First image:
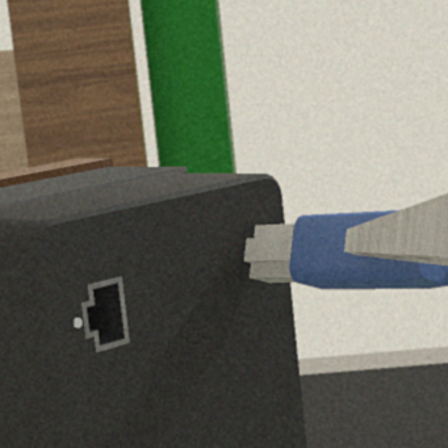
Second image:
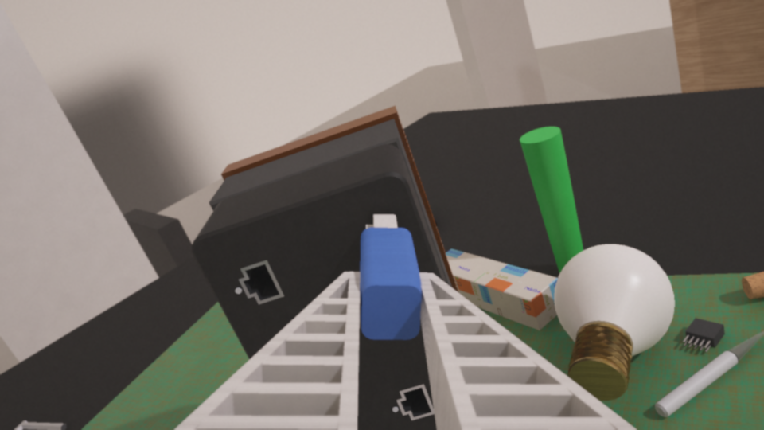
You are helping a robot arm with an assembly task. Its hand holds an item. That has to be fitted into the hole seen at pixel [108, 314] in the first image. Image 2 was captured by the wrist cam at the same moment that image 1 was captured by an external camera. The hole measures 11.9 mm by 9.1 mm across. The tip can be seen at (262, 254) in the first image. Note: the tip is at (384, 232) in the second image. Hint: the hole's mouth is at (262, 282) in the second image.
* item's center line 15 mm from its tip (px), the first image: (312, 252)
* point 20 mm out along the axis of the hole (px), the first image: (174, 320)
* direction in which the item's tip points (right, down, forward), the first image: [-0.70, -0.03, 0.71]
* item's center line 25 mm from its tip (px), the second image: (387, 265)
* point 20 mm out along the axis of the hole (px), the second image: (251, 316)
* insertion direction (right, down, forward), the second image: [-0.03, -0.39, 0.92]
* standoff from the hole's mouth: 3 mm
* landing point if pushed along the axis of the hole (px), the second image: (383, 228)
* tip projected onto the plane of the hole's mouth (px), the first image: (253, 253)
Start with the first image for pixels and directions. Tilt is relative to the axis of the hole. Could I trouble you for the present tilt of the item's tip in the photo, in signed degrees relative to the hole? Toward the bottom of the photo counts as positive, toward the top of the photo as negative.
+4°
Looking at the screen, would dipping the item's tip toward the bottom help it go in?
No
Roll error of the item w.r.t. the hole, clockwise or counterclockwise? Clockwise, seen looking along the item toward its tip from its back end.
clockwise
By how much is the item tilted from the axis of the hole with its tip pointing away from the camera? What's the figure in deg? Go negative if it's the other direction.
0
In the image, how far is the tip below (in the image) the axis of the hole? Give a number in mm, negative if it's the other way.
-15
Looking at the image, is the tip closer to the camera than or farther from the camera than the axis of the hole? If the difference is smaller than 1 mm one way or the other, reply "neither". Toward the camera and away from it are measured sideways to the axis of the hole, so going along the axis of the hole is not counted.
farther
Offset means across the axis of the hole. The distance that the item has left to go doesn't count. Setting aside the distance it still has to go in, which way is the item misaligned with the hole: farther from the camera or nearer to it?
Farther
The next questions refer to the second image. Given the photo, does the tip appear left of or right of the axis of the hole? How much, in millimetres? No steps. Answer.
35 mm right
